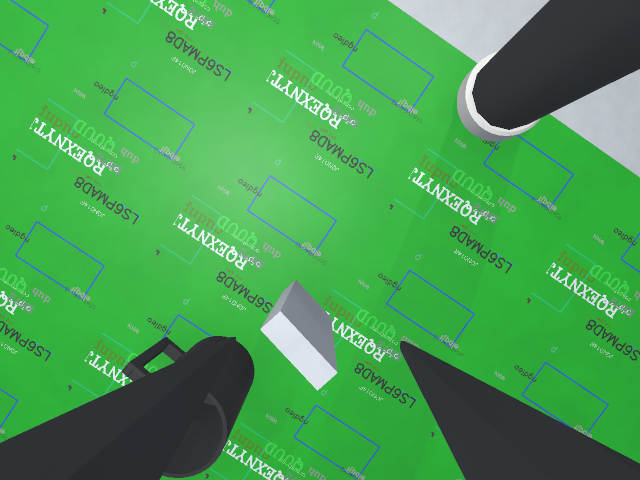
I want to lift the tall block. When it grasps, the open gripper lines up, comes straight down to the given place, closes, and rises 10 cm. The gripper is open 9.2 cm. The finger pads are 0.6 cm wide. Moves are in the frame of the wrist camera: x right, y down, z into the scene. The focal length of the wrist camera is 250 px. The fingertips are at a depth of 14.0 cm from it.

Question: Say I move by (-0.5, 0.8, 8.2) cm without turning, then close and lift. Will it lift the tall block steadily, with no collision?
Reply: Yes.

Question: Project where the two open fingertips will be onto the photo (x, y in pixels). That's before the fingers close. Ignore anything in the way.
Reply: (261, 312) and (364, 314)
